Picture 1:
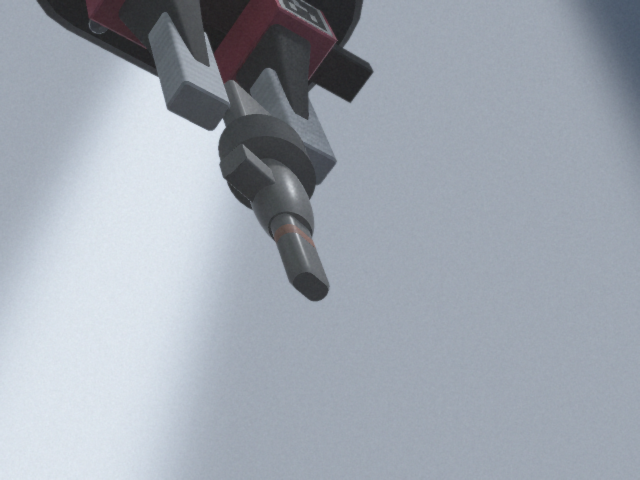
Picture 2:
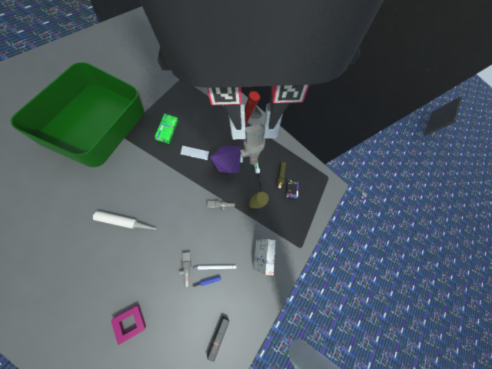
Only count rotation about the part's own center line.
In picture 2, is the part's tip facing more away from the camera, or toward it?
away
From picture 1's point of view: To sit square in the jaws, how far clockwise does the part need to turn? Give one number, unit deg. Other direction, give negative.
-13.8
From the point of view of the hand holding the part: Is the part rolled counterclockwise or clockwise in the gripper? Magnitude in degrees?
13.8° counterclockwise
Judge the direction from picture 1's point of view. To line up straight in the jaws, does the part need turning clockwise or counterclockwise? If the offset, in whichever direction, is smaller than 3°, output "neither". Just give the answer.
counterclockwise
